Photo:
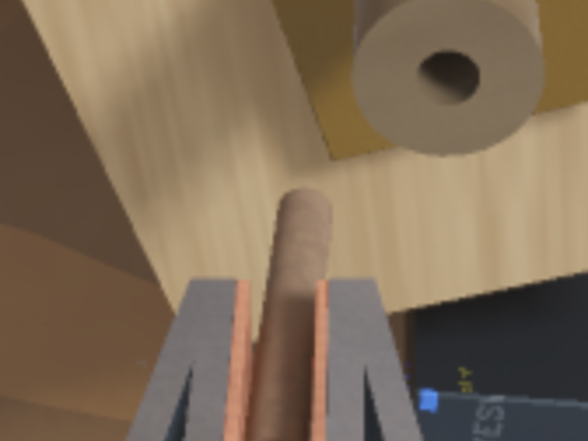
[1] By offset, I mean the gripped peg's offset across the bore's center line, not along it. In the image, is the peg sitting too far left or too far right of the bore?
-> Left

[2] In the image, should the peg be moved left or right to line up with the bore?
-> Right

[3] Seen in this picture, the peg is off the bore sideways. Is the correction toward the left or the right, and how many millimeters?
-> Toward the right, 13.4 mm

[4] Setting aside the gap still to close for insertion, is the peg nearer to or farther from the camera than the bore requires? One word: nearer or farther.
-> farther

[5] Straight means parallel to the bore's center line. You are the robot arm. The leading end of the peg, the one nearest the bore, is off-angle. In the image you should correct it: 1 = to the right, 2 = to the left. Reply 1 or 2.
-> 2

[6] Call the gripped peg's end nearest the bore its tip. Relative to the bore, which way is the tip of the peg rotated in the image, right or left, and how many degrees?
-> Right, 2 degrees
